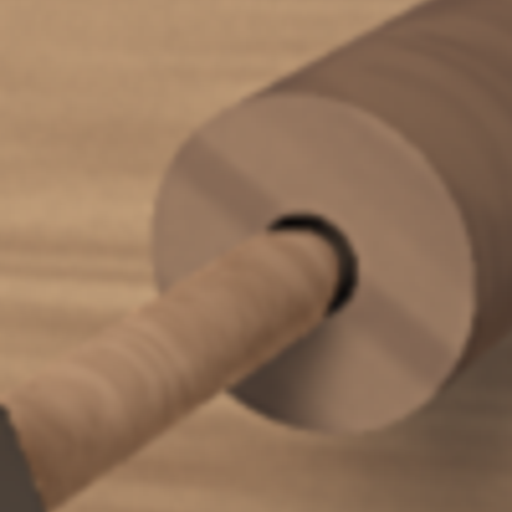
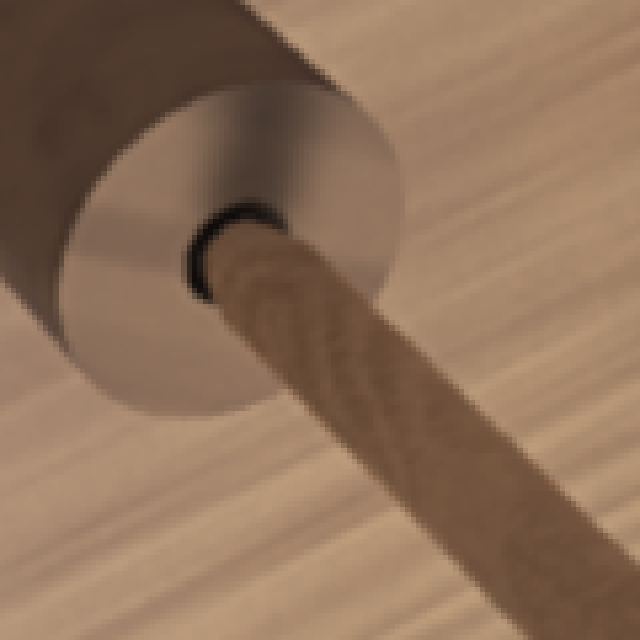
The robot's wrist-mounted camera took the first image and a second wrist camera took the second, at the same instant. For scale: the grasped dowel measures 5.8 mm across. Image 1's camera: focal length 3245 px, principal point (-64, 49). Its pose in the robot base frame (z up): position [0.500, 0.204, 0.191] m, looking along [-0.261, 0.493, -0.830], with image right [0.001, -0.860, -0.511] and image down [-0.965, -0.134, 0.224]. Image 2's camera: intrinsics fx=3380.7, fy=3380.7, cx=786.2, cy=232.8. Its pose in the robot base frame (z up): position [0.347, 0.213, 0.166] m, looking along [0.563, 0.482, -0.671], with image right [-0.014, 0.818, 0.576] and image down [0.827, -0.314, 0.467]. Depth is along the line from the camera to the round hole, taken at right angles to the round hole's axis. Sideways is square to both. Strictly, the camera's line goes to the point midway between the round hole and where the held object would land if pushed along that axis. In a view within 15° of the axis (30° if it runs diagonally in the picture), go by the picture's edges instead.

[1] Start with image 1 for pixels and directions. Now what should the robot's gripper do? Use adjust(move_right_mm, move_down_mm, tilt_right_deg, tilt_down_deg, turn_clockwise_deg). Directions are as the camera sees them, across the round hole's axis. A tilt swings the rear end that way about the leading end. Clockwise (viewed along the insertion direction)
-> adjust(0.0, 0.0, 0, 0, 0)
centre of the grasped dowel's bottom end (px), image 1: (306, 266)
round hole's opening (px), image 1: (308, 265)
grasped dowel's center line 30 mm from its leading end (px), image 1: (37, 446)
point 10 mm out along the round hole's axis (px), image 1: (227, 319)
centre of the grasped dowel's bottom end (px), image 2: (239, 255)
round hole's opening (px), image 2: (237, 253)
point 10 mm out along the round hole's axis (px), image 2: (334, 352)
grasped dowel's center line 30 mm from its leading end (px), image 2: (557, 576)
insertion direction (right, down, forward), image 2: [-0.58, -0.47, 0.67]
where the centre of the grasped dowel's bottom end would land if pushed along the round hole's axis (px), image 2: (237, 253)
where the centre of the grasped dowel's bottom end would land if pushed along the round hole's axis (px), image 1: (307, 265)
